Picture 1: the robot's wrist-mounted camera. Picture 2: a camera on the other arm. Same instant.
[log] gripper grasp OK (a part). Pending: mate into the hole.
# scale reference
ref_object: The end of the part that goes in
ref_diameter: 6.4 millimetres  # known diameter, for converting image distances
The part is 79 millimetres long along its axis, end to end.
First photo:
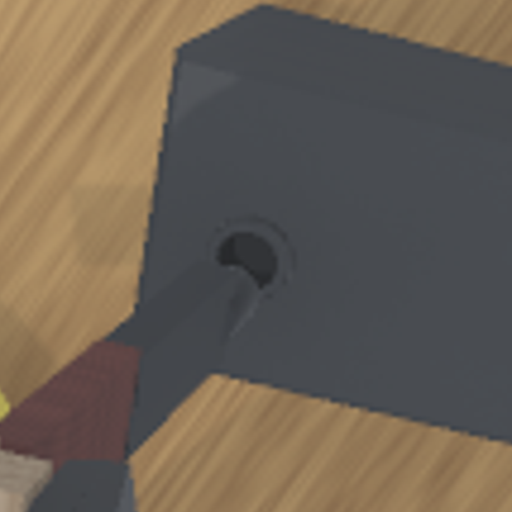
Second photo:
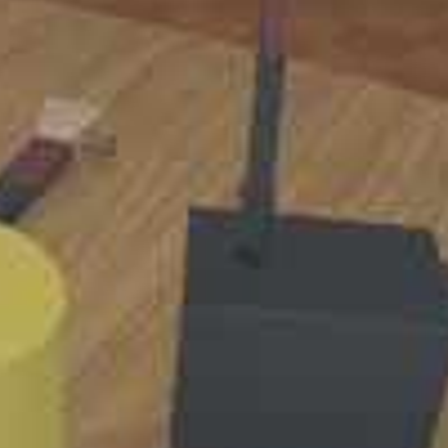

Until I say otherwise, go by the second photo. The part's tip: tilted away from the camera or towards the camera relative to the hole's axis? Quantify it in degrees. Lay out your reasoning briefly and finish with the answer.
Tip at (253, 240)
30 mm back along its center line: (268, 88)
If it were straight, that would be at (270, 89)
The difference has a component of 0.7 px away from the camera
At about 2.45 px/mm, that's 0.7 / 2.45 = 0.3 mm
Its back end leans asin(0.3 / 30) = 1° that way, so its tip points towards the camera
So: Towards, 1 degree
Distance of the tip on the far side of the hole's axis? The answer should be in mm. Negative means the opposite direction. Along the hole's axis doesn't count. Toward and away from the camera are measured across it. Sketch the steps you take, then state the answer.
The second photo: tip at (253, 240), hole at (251, 256)
The first photo: tip at (230, 292), hole at (247, 261)
Let g be the gap along the axis, d the offset away from the second photo's camera, and s the offset to the right in the second photo
s ≈ 0.1 mm
In the second photo it looks 2.9 mm out along the axis: 0.84 g + 0.54 d = 2.9
In the first photo it looks 3.6 mm out along the axis: 0.36 g - 0.83 d - 0.42 s = 3.6
Solving: g = 4.9 mm, d = -2.3 mm
So: -2.3
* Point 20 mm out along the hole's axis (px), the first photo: (195, 312)
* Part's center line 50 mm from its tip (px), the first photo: (63, 448)
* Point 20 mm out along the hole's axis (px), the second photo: (262, 160)
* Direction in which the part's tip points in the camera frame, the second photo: [0.01, 0.76, 0.65]
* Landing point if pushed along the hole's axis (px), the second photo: (250, 262)
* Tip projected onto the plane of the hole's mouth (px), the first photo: (242, 280)
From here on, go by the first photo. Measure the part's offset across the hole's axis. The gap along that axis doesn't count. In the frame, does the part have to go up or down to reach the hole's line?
It has to go up in the frame.
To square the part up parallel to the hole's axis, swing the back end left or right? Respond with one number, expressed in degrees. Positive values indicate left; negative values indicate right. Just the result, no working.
-1
